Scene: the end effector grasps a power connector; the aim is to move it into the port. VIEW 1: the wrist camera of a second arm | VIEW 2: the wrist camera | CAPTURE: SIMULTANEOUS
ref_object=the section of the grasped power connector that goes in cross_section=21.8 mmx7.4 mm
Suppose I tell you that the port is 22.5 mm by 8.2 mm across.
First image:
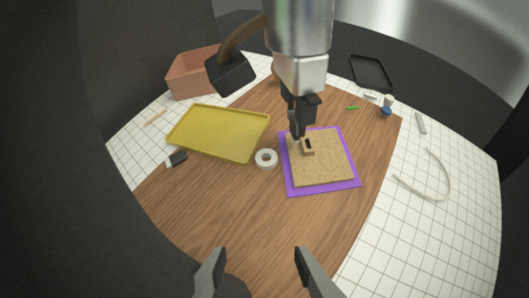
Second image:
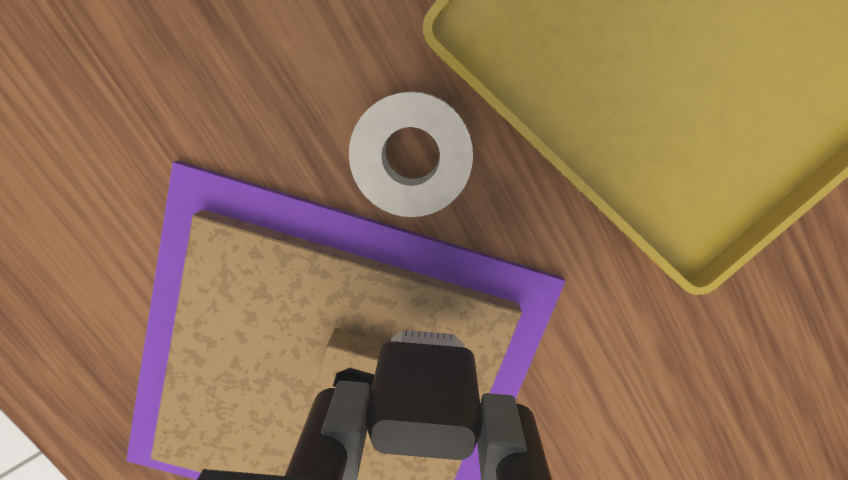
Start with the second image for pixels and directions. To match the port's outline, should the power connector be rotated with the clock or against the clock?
with
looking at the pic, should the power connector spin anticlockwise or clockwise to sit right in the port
clockwise
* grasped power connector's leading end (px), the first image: (294, 138)
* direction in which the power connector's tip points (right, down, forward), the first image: [0.08, 0.61, 0.79]
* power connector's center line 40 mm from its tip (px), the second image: (423, 430)
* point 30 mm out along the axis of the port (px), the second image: (355, 452)
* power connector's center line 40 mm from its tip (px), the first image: (295, 121)
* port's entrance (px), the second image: (370, 385)
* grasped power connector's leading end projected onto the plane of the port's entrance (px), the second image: (427, 340)
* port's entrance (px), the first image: (307, 143)
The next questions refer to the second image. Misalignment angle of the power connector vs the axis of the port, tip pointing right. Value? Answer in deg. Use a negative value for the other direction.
0
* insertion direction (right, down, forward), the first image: [0.08, 0.61, 0.79]
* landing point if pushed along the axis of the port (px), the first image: (294, 139)
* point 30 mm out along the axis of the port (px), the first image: (309, 131)
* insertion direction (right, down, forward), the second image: [0.03, -0.30, 0.95]
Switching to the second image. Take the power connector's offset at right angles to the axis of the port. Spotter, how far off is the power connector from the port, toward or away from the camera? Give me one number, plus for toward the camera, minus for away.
+18.1 mm
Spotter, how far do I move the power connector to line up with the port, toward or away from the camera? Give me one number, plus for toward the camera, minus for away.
-18.1 mm
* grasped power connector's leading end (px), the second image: (427, 342)
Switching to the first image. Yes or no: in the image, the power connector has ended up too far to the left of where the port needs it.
Yes
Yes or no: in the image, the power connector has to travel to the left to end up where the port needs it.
No
